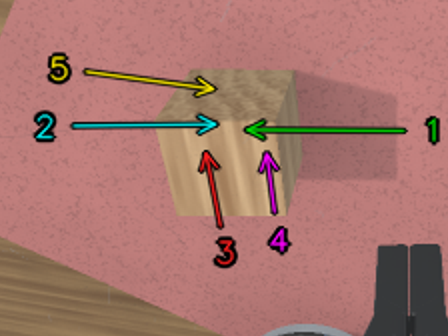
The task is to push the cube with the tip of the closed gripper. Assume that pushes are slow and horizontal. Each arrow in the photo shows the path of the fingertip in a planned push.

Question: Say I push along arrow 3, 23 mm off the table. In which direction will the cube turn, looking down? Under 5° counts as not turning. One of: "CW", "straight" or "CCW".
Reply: CW
